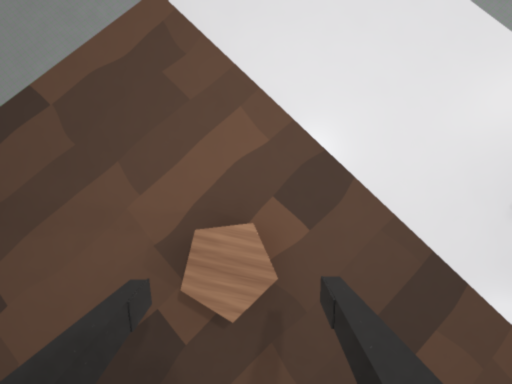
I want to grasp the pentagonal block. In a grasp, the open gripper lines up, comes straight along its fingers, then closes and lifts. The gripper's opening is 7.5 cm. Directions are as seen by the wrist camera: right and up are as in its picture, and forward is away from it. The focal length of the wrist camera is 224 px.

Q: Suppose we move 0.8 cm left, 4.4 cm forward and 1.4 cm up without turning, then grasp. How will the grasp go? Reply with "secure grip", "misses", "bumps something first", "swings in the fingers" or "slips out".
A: secure grip

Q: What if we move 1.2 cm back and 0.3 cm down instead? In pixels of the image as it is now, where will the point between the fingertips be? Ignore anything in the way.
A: [232, 312]

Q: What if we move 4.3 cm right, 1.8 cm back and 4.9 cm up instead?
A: [349, 175]

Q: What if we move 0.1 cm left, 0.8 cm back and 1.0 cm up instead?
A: [230, 274]
